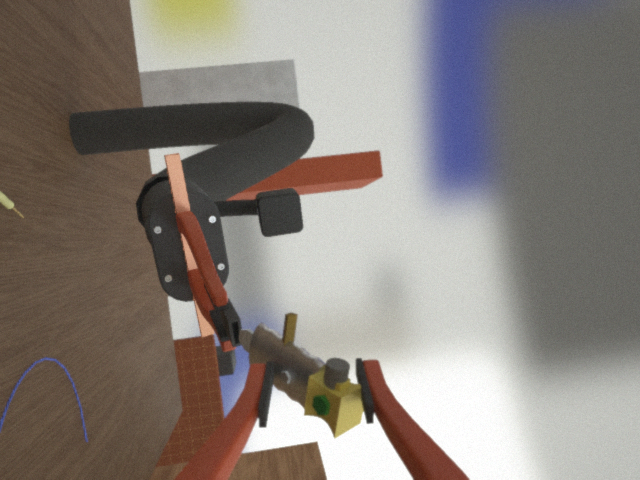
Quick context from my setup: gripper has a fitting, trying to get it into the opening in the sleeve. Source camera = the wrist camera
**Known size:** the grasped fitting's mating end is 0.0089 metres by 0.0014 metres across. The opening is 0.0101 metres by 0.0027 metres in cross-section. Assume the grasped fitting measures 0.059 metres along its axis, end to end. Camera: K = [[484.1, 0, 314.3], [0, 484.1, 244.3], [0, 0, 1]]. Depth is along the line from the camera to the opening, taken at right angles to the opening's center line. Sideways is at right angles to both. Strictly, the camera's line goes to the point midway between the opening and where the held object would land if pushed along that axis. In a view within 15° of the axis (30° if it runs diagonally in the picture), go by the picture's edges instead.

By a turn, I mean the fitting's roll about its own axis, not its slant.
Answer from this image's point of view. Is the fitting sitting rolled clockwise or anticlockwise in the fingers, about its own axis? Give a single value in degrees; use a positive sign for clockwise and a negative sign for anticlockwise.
+13
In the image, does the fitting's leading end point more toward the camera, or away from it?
Away
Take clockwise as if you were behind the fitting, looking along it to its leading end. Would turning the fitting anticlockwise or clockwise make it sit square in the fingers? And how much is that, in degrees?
13° anticlockwise
